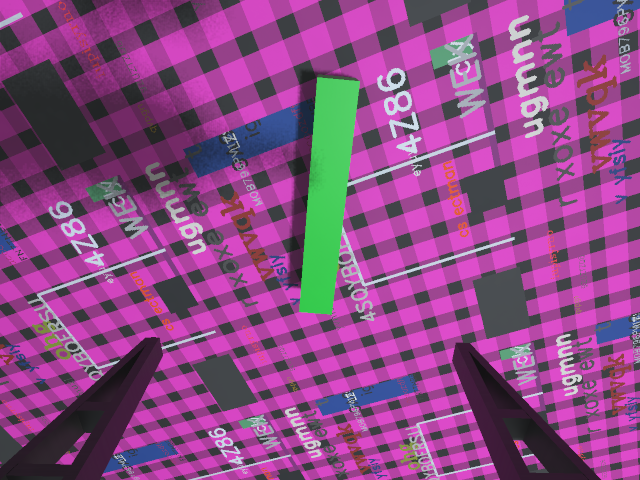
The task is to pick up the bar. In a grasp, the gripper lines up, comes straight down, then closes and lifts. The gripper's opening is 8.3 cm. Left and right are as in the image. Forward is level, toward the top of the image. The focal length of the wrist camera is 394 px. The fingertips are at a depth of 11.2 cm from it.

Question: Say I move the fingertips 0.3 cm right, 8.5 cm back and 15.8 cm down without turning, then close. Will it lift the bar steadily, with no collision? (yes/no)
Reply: yes

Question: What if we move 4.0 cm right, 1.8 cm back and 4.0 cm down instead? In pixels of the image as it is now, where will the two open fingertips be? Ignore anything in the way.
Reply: [308, 315] and [518, 319]

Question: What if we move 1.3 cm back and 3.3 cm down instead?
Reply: [200, 315] and [422, 319]
